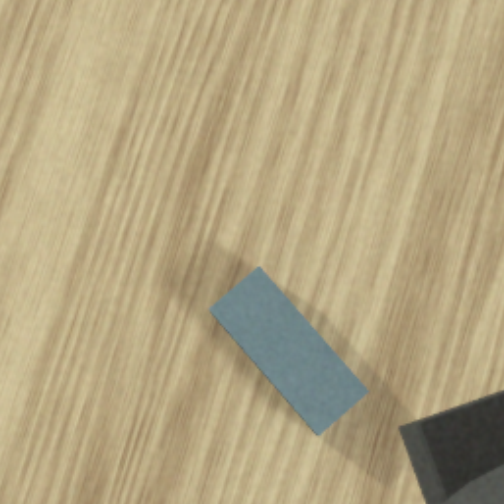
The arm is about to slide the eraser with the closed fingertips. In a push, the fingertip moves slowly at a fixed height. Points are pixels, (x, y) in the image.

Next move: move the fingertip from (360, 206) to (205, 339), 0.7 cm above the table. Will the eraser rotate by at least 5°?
Yes.
